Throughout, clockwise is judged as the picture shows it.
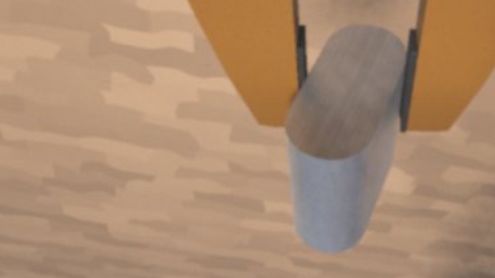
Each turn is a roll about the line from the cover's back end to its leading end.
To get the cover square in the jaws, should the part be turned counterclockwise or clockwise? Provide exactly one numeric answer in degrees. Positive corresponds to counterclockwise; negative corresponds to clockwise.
19.2

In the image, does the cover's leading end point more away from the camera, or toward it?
away

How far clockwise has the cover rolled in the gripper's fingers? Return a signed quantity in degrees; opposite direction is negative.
19.2
